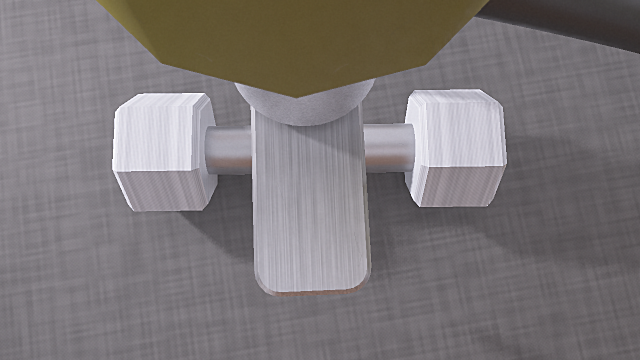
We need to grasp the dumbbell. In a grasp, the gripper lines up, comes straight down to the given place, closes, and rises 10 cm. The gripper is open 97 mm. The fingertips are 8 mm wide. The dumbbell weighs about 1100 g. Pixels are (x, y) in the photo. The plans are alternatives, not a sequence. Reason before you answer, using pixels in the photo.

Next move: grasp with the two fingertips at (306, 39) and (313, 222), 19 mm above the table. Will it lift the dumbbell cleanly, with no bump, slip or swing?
Way in: clear.
The fingers overlap it by 19 mm from their tips.
Width at the pads: 23 mm
Once gripped, the pads press on it head-on.
Weight: about 1100 g
Center of mass: (310, 149), 1 mm horizontally from the middle of where it's gripped
The pads can hold that.
Answer: Yes

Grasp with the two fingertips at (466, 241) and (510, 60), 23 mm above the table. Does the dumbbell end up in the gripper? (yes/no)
Way in: clear.
The fingers overlap it by 29 mm from their tips.
They meet a corner or a slope.
That's too steep for friction to hold.
Answer: no

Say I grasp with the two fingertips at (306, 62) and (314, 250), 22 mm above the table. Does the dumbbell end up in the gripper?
Way in: clear.
The fingers overlap it by 16 mm from their tips.
Width at the pads: 23 mm
Once gripped, the pads press on it head-on.
Weight: about 1100 g
Center of mass: (310, 149), 1 mm horizontally from the middle of where it's gripped
The pads can hold that.
Answer: Yes

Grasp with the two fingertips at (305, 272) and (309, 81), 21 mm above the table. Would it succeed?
Way in: clear.
The fingers overlap it by 16 mm from their tips.
Width at the pads: 24 mm
Once gripped, the pads press on it head-on.
Weight: about 1100 g
Center of mass: (310, 149), 1 mm horizontally from the middle of where it's gripped
The pads can hold that.
Answer: Yes

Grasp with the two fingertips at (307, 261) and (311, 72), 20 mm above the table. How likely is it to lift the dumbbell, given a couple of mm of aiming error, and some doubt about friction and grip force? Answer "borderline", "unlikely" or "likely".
Way in: clear.
The fingers overlap it by 17 mm from their tips.
Width at the pads: 23 mm
Once gripped, the pads press on it head-on.
Weight: about 1100 g
Center of mass: (310, 149), 1 mm horizontally from the middle of where it's gripped
The pads can hold that.
Answer: likely
